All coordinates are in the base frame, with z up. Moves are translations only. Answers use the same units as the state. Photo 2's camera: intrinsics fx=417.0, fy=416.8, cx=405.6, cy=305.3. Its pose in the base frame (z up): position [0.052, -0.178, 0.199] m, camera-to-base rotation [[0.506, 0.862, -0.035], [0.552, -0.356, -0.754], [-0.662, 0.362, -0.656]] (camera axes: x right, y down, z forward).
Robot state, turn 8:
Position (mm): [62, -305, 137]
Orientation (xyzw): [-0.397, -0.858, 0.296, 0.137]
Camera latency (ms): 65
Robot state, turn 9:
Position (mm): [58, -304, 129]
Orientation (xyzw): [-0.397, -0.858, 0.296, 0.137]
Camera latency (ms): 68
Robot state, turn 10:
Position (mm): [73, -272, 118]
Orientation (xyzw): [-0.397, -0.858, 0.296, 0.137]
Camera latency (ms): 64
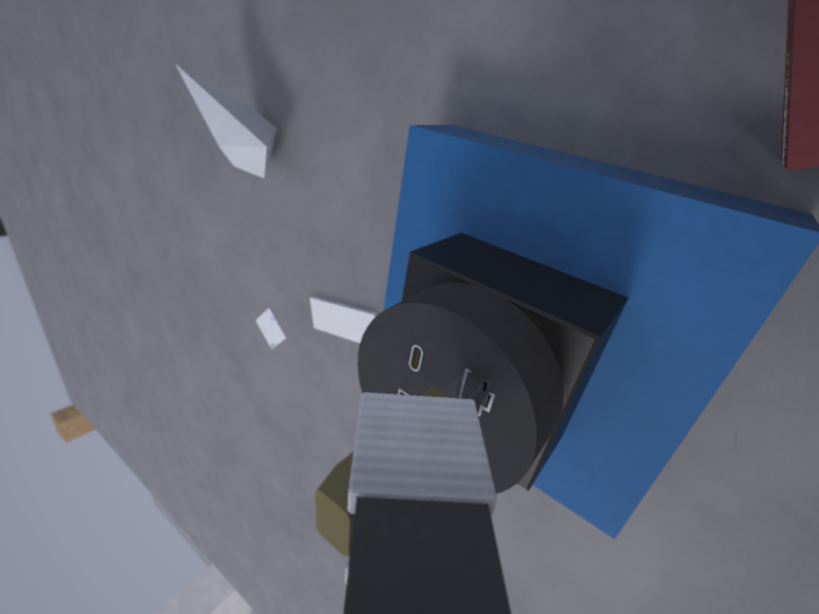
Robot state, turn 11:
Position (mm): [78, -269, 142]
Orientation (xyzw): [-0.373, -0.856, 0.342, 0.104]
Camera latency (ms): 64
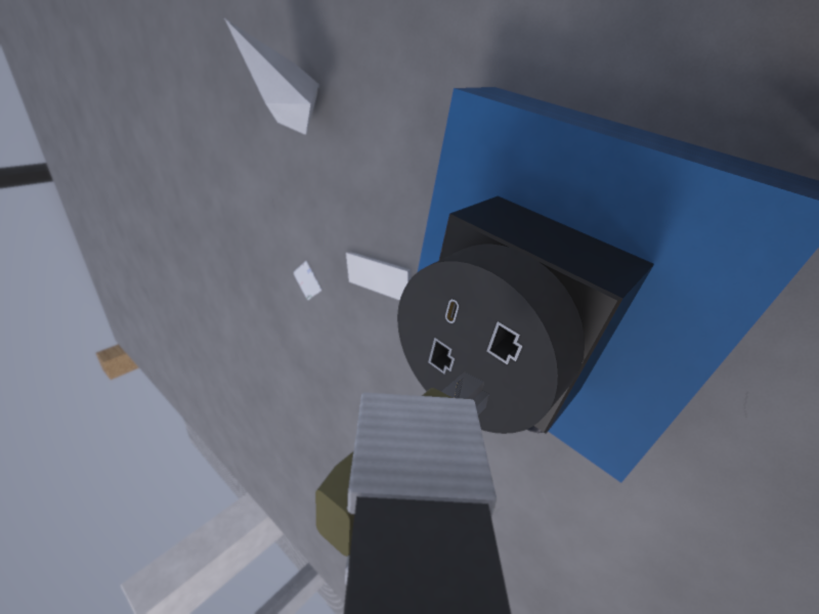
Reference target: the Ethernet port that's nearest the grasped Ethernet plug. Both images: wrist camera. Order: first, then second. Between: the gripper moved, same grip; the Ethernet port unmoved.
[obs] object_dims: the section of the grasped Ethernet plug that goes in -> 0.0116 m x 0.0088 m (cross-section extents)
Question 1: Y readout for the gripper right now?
-269
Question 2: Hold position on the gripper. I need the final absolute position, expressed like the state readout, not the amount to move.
[78, -269, 142]
